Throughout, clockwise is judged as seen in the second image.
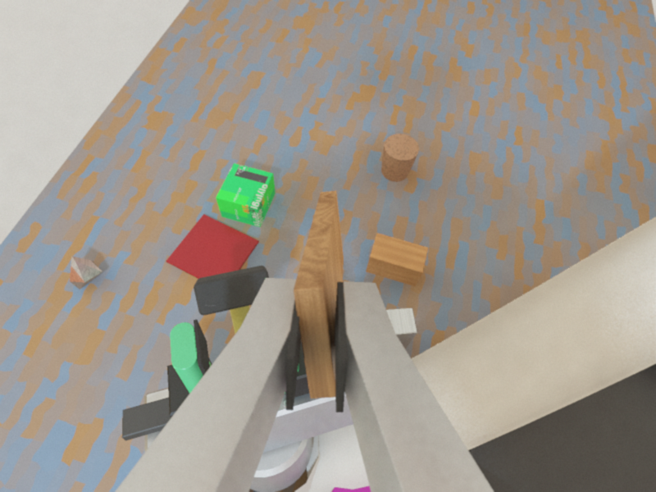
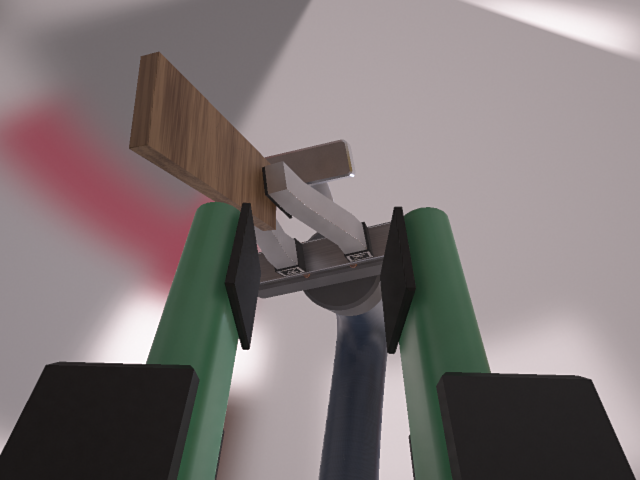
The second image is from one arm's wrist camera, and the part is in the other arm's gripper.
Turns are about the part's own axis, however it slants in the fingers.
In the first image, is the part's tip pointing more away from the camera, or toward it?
Away

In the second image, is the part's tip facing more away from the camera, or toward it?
Toward

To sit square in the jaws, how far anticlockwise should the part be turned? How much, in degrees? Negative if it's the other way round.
9.2

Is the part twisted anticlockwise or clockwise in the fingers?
Clockwise
